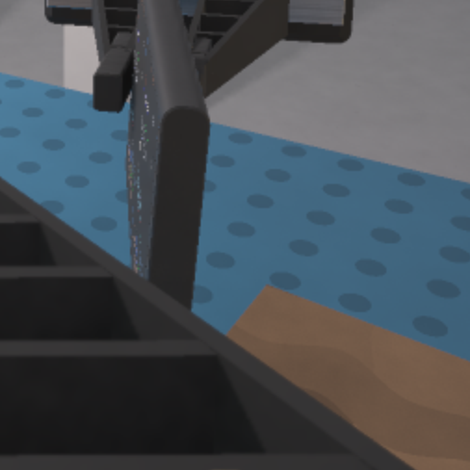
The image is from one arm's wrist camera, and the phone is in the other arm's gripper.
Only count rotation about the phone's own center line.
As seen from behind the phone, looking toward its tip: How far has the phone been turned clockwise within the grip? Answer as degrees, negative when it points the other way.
-3
